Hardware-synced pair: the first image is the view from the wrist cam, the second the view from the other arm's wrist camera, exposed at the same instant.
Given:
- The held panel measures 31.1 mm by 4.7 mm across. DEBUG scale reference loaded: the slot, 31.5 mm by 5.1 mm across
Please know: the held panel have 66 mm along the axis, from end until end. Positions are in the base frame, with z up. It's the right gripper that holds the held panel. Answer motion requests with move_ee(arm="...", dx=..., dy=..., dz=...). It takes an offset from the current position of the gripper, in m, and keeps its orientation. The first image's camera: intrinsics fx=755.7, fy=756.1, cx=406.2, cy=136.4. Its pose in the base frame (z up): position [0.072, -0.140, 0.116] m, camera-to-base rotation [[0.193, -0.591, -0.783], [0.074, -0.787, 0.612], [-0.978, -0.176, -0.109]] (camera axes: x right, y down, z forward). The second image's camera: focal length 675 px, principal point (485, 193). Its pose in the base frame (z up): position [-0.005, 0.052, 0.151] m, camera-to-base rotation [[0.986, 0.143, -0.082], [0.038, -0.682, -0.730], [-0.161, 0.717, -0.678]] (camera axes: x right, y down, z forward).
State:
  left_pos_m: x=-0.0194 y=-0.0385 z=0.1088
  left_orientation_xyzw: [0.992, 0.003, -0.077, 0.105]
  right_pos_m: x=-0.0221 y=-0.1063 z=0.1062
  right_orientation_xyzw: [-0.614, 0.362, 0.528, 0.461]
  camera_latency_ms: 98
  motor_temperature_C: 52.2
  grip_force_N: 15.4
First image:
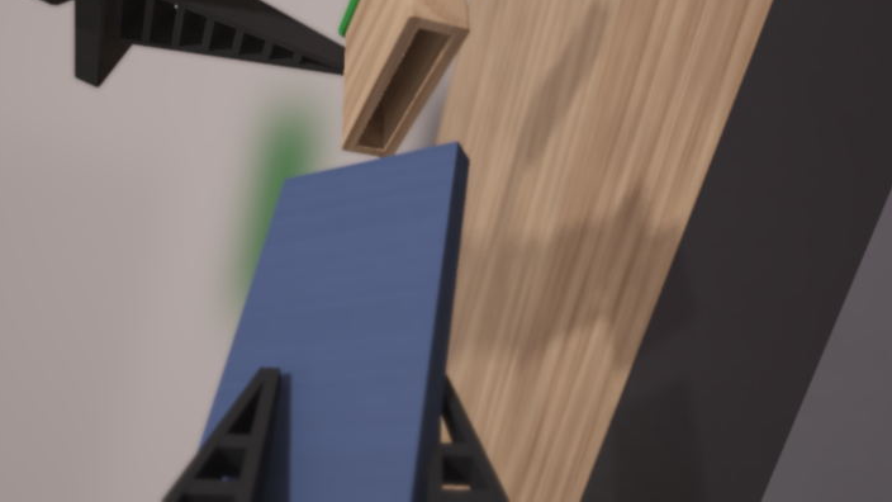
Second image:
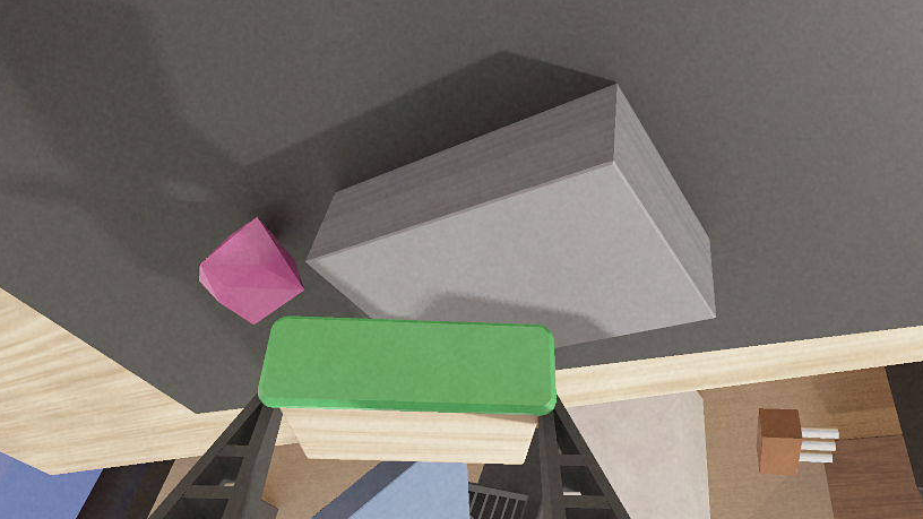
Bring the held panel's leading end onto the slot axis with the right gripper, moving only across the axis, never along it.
move_ee(arm="right", dx=0.0043, dy=0.0002, dz=-0.0035)
